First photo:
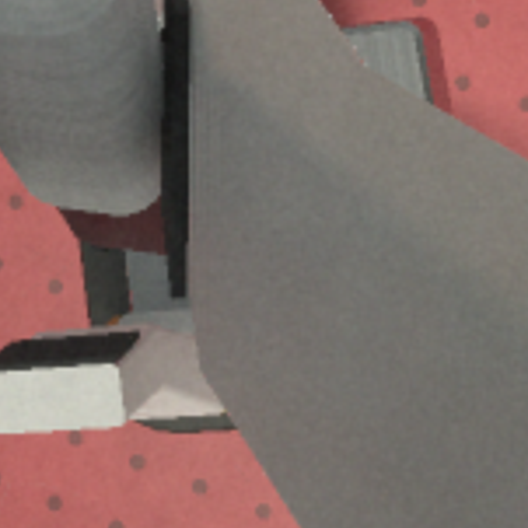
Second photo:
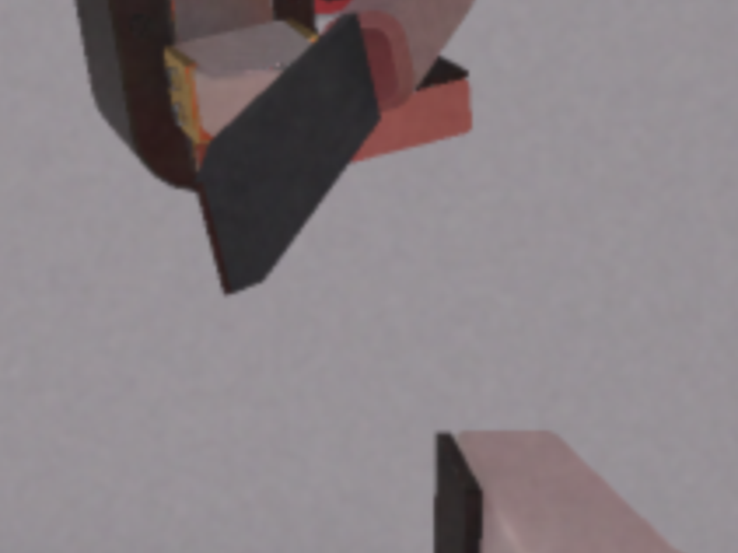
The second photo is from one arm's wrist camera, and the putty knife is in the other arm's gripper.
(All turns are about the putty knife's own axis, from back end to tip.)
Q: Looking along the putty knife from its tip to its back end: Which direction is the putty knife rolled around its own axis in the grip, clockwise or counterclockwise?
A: counterclockwise
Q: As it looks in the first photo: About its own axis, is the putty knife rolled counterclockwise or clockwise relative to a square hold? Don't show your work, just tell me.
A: clockwise
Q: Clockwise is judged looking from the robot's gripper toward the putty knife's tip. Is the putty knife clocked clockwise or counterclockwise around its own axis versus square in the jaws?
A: clockwise
